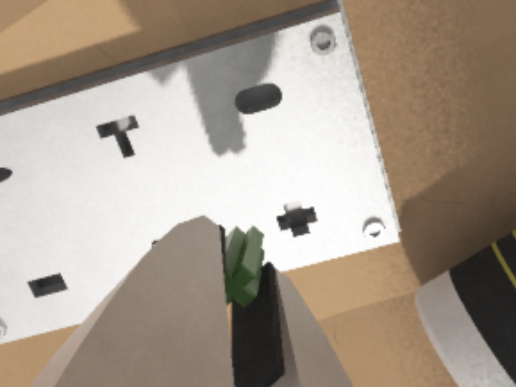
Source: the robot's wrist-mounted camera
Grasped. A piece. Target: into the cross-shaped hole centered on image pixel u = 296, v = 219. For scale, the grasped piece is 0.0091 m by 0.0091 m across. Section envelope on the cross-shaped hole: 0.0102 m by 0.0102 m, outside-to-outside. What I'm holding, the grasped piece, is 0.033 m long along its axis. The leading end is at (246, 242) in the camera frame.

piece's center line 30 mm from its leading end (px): (234, 282)
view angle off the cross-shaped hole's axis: 28.7°
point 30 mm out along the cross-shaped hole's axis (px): (304, 282)

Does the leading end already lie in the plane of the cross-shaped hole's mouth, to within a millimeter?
no
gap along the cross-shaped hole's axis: 21.2 mm
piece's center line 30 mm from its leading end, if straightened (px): (245, 318)
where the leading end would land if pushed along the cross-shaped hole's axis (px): (246, 201)

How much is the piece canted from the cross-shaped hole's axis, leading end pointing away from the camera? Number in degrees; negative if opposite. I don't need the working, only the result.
15.3

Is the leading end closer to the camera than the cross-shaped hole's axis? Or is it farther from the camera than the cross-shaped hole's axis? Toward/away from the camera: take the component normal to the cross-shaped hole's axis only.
closer

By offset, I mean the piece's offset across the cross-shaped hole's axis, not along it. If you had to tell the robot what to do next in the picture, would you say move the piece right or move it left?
I'd say move it right.

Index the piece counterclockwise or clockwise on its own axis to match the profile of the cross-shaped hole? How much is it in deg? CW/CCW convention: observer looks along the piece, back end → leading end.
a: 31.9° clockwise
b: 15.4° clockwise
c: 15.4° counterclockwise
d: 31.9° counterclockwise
a

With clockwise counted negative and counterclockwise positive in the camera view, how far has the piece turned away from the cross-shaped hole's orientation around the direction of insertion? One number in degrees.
+31.9°

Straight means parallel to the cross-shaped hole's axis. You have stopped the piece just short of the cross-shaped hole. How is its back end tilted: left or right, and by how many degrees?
Left, 3.3°

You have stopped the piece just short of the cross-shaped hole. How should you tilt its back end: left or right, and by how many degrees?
Right, 3.3°
